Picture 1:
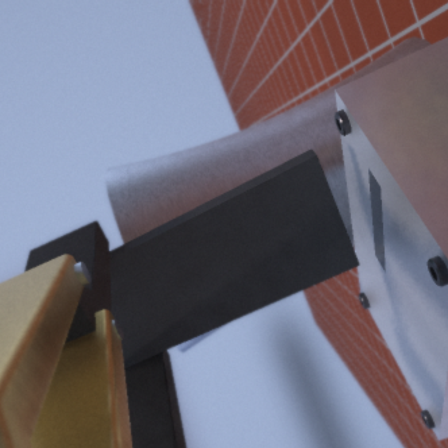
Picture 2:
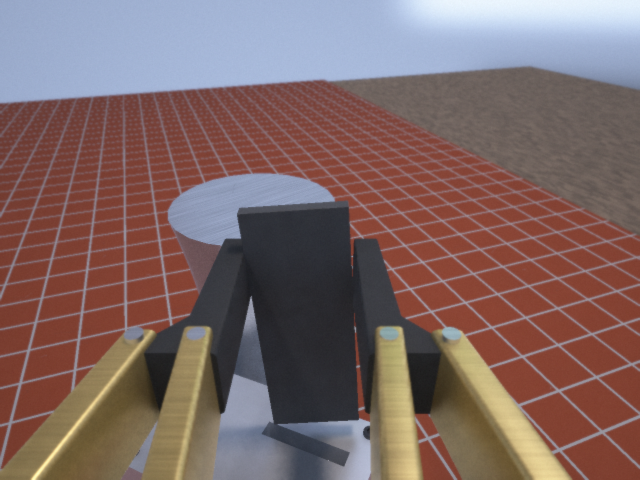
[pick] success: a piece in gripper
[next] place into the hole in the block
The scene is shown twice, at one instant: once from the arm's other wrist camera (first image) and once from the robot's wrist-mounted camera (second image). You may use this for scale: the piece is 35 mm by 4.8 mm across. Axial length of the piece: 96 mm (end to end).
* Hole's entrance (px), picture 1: (377, 224)
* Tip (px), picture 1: (337, 209)
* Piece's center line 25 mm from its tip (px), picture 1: (247, 251)
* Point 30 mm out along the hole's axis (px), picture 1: (263, 271)
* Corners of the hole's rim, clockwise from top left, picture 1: (368, 167), (380, 187), (385, 273), (375, 255)
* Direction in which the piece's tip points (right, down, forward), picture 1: [0.87, -0.40, -0.29]
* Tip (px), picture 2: (316, 417)
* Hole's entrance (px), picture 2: (304, 443)
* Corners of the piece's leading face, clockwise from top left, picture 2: (275, 415), (358, 411), (359, 420), (274, 424)
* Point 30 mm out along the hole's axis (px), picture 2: (303, 392)
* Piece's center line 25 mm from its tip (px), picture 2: (311, 373)
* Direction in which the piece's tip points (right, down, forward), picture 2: [0.07, 0.88, 0.47]
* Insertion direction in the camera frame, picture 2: [0.00, 0.86, 0.50]
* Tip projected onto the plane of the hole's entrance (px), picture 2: (316, 428)
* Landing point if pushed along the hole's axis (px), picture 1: (363, 198)
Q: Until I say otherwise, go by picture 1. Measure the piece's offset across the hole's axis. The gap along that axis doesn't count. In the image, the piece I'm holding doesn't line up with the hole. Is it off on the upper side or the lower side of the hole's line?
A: upper
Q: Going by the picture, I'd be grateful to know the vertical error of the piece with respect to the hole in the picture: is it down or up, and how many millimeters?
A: Up, 7.6 mm
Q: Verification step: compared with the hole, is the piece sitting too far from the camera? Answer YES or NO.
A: YES
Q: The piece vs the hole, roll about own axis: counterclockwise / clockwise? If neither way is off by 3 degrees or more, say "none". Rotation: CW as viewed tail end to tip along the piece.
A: Counterclockwise
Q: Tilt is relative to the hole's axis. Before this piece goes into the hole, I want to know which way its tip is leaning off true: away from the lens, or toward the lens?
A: Toward the lens
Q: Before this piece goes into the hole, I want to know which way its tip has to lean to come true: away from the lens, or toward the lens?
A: Away from the lens
